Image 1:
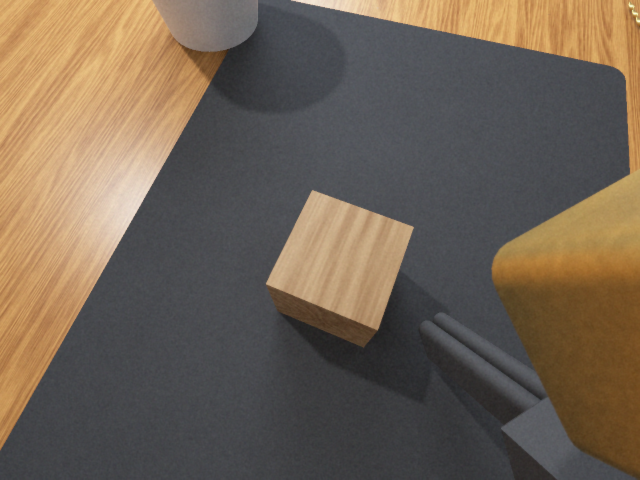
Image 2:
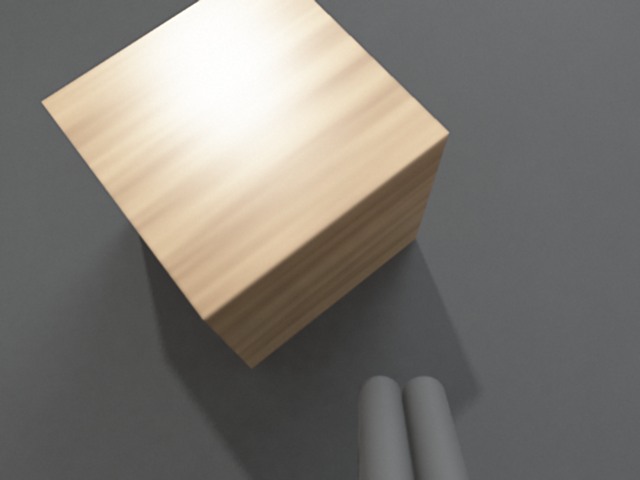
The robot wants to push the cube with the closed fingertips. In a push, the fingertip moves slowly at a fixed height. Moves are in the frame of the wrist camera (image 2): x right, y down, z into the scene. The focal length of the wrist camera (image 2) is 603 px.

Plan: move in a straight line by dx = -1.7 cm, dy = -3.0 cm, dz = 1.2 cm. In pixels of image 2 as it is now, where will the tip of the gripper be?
[308, 253]

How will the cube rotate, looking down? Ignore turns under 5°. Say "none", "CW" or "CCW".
none
